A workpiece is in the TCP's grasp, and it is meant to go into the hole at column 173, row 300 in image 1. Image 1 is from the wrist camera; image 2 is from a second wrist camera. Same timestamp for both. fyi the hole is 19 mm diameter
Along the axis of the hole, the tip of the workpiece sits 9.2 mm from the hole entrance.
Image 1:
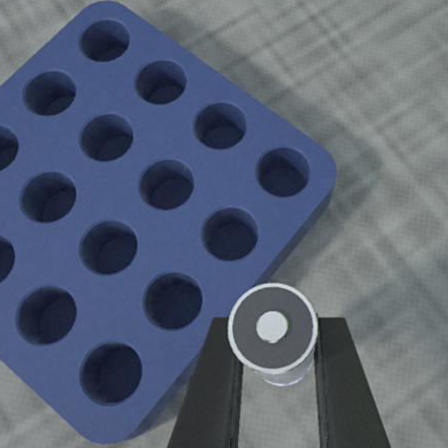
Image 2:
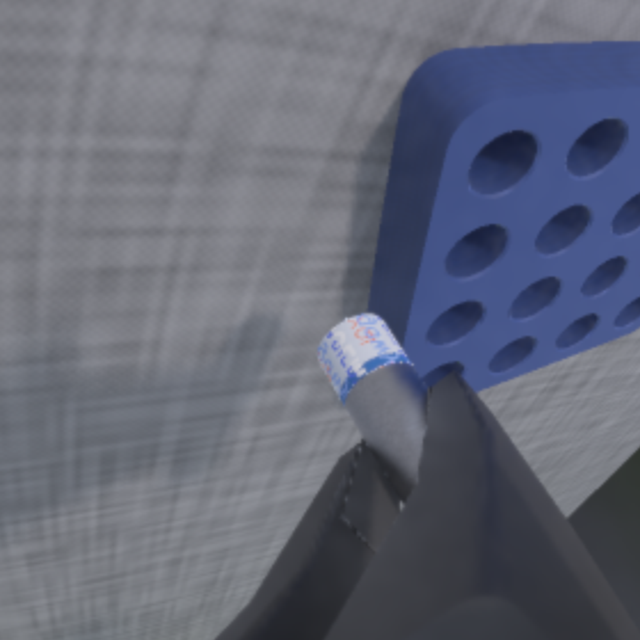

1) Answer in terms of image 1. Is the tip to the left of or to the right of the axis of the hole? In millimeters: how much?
right, 36.1 mm

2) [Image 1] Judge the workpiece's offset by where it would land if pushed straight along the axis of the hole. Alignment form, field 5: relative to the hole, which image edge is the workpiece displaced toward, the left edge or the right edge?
Right edge

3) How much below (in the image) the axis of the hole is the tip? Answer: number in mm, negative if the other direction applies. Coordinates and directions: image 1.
18.3

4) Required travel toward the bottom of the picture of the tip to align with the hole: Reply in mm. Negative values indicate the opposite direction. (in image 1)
-18.3

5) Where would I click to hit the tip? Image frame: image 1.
(282, 354)

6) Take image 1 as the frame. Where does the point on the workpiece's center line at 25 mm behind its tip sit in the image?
(279, 346)

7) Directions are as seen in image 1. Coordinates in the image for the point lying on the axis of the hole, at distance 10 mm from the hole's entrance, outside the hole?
(168, 294)

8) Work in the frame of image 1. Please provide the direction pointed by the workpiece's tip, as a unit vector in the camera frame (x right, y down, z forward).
[0.04, 0.33, 0.94]

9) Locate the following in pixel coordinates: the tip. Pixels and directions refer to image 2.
(350, 340)

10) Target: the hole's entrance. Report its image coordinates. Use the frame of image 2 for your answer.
(477, 253)

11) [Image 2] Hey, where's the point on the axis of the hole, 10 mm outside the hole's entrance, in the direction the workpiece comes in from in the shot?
(497, 280)

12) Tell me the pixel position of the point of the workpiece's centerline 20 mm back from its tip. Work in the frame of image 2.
(390, 404)

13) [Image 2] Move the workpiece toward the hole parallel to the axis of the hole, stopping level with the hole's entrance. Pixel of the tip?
(336, 313)

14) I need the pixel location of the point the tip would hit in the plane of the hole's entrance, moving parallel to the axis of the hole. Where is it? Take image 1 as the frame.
(282, 357)
